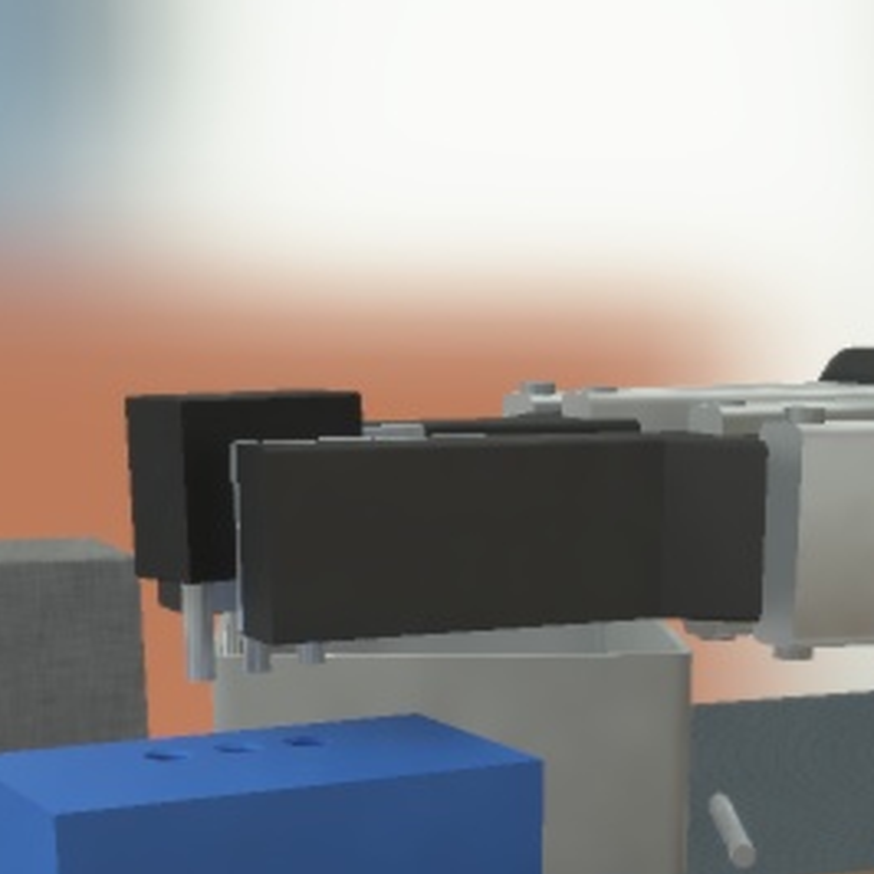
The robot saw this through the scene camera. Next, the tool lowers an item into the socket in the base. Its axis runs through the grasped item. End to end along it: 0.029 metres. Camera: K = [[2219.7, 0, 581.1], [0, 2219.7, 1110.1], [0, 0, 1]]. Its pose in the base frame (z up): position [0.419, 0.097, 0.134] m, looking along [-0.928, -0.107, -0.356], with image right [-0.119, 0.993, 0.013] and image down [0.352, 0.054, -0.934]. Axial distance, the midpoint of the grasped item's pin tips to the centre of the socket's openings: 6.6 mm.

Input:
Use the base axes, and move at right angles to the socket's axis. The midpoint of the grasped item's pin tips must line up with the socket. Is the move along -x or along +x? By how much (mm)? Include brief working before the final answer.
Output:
Move right ≈ -2.4 mm, along [-0.26, 0.96, 0.00]
Move to the far side ≈ -9.4 mm, along [-0.96, -0.26, 0.00]
x: -2.4 × -0.26 + -9.4 × -0.96 = 9.6 mm
Final answer: 9.6 mm +x
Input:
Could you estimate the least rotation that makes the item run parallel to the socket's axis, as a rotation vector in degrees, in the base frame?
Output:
[0, 0, 0]
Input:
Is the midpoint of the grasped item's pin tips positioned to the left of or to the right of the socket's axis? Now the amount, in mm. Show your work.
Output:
Leading end at [258, 670], socket at [239, 747]
Gap along the axis ≈ 6.6 mm
Pushed straight in, it lands at [260, 730]
Its miss has a component of 22.1 px right
Scale that way ≈ 9.24 px/mm
Offset = 22.1 / 9.24 = 2.4 mm
Final answer: 2.4 mm right
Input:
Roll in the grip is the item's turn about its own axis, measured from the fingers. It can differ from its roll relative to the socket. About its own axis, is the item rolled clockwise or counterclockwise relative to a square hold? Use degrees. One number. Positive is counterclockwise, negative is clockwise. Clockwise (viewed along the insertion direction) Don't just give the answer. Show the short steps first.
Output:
Across its leading end, its midline runs from [191, 680] to [321, 660]
Square in the fingers, that would run from [177, 677] to [336, 664]
So it's rolled about 18° counterclockwise
Final answer: 18
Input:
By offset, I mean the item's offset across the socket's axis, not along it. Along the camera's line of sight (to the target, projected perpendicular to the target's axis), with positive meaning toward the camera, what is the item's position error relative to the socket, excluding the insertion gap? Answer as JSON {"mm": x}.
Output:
{"mm": -9.4}
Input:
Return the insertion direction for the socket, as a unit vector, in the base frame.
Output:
[0.00, 0.00, -1.00]
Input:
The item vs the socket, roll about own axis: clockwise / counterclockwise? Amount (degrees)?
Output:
18° counterclockwise
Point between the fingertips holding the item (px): [208, 532]
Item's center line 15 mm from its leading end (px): [252, 530]
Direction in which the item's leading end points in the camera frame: [-0.01, 0.94, 0.35]
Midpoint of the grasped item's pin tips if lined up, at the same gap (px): [236, 686]
